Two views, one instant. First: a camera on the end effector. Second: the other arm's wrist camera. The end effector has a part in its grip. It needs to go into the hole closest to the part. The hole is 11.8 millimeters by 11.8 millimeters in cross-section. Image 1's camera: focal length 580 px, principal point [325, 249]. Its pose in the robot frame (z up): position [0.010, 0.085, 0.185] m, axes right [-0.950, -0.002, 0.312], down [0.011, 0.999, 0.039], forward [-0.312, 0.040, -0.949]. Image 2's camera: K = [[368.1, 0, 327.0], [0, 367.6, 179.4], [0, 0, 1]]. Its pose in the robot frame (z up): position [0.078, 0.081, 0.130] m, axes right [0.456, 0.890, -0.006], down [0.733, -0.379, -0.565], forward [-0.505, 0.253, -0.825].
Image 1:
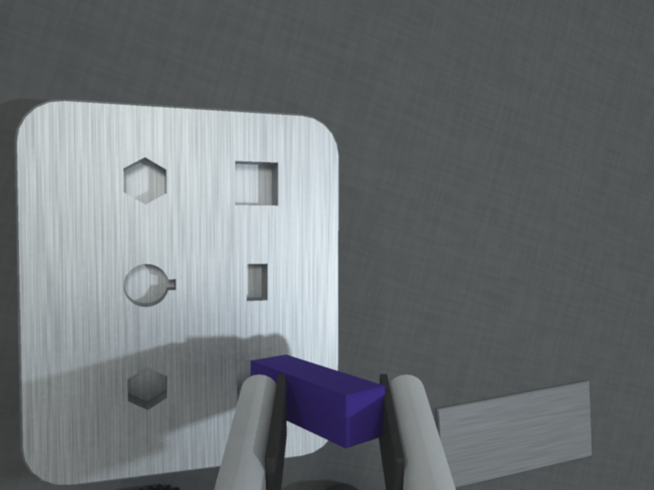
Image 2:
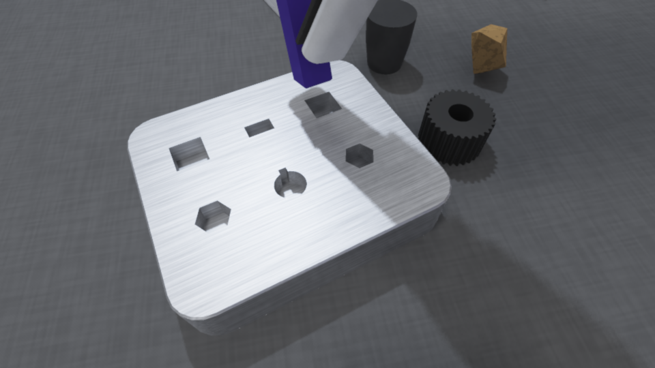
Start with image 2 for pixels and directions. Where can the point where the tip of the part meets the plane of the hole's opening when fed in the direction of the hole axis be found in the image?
[314, 108]
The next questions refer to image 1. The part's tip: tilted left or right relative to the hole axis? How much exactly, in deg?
left, 21°
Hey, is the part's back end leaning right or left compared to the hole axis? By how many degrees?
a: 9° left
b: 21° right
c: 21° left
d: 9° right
b
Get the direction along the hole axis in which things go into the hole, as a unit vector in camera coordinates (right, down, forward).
[-0.31, -0.04, 0.95]
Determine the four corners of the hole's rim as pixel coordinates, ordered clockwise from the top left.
[237, 360], [277, 358], [277, 397], [237, 401]
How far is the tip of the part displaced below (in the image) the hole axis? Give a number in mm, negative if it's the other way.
-4
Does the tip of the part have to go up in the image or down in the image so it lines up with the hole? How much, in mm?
down, 4 mm
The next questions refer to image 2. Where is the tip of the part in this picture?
[313, 80]
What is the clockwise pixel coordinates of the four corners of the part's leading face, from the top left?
[296, 81], [319, 73], [330, 80], [306, 88]
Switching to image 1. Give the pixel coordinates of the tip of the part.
[267, 377]
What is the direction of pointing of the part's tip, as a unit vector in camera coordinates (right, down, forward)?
[-0.63, -0.04, 0.77]
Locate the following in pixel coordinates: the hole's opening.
[257, 379]
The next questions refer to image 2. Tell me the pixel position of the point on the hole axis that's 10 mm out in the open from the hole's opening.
[322, 85]
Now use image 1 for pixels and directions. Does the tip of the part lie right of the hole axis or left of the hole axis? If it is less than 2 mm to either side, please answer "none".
none
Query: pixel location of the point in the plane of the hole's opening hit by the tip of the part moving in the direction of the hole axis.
[256, 365]
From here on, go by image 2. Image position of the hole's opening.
[323, 104]
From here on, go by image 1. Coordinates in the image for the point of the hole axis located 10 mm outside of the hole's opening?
[264, 388]
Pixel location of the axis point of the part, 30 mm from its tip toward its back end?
[341, 406]
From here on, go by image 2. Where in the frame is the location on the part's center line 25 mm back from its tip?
[299, 11]
